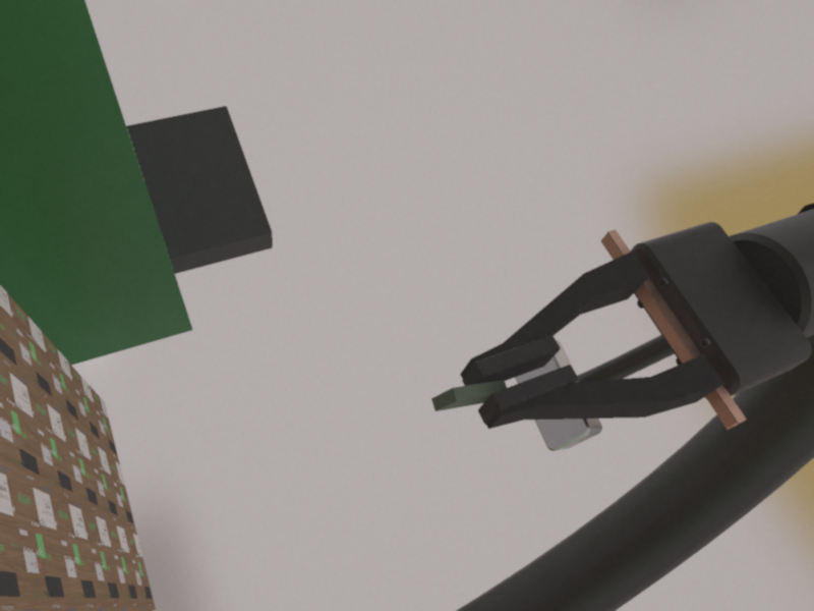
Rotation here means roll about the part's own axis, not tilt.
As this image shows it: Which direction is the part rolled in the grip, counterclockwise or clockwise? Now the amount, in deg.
10° clockwise
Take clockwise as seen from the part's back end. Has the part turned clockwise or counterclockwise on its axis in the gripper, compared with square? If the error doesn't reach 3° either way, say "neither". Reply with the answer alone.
counterclockwise
